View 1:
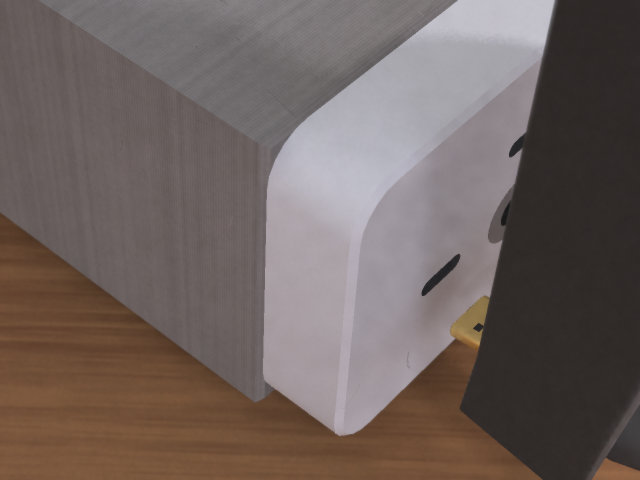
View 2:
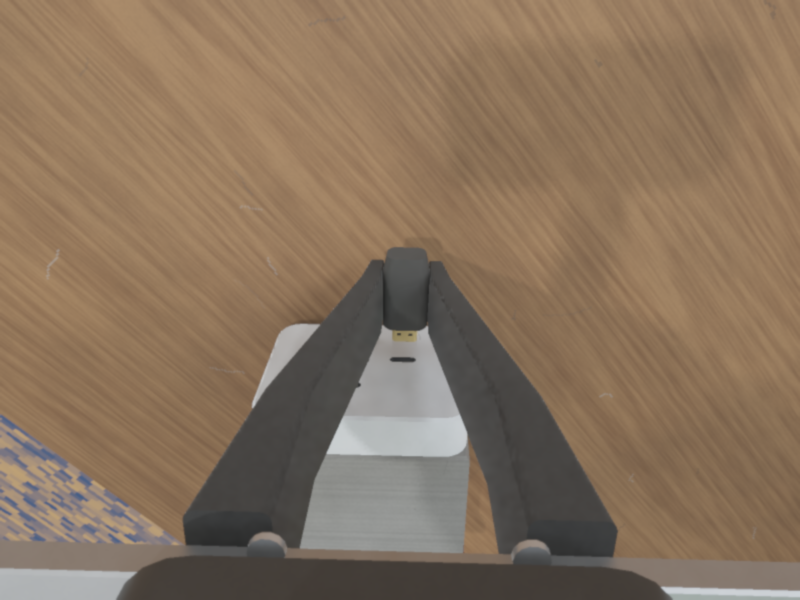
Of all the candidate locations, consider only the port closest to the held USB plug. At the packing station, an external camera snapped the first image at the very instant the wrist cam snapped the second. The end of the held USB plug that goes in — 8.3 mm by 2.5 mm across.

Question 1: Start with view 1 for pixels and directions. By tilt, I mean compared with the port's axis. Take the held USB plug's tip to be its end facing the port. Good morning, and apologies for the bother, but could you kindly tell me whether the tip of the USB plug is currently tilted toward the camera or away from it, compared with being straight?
Away
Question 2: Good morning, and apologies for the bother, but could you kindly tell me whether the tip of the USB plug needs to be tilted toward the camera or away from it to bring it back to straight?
Toward
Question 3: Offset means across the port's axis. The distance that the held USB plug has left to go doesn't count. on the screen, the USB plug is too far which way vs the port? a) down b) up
a
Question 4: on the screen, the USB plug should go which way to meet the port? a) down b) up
b
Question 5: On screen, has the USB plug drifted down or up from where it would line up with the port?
Down
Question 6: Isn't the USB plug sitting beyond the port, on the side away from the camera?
Yes
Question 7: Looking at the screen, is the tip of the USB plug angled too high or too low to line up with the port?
Too low
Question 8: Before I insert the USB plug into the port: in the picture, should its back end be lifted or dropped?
Dropped
